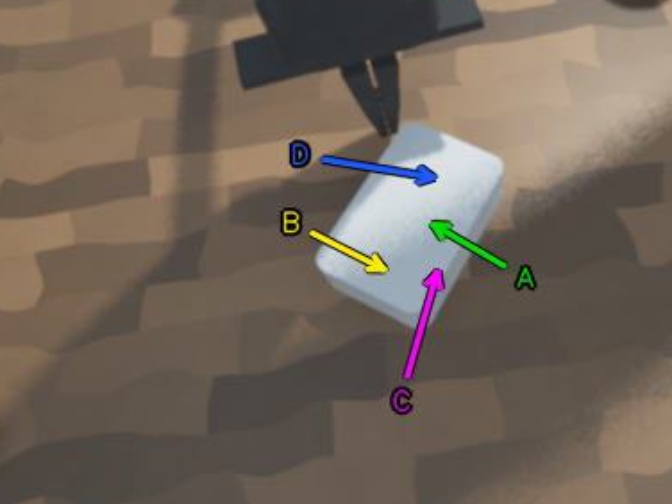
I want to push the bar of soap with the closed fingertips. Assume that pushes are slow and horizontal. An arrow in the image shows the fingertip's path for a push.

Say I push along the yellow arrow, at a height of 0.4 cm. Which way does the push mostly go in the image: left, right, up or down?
right

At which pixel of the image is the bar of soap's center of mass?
[416, 222]

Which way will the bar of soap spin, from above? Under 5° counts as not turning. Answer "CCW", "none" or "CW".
CCW
